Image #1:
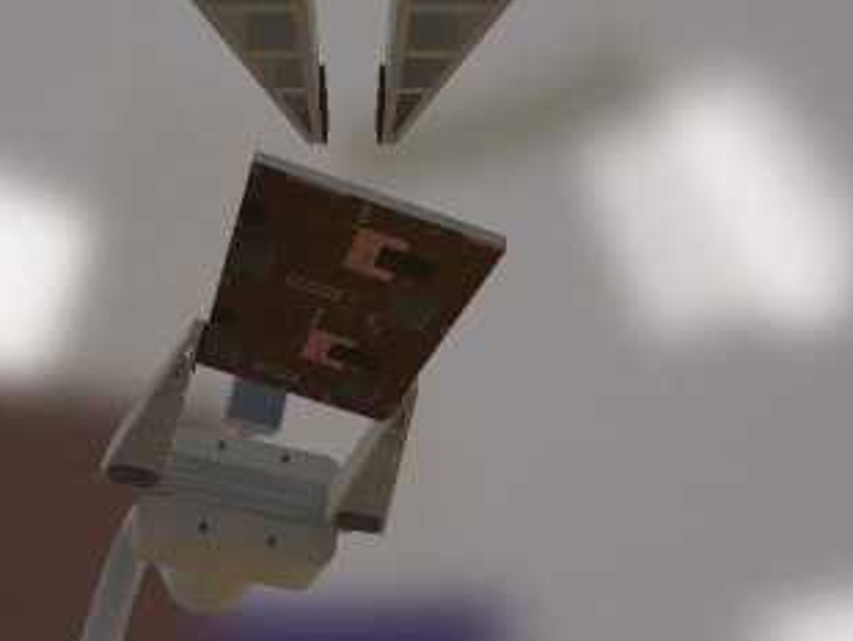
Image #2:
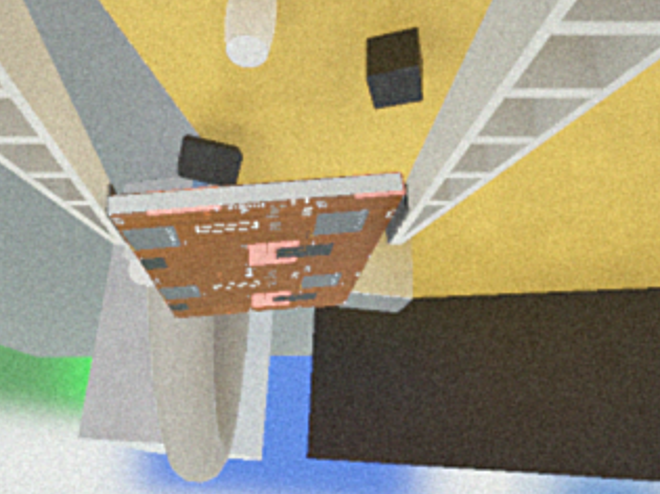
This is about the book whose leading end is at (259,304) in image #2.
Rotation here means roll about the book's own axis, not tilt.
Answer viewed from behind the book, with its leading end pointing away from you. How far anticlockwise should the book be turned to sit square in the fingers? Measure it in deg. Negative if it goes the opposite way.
-5
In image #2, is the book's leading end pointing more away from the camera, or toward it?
Away
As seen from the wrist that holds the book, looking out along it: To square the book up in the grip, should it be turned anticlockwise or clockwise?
Clockwise
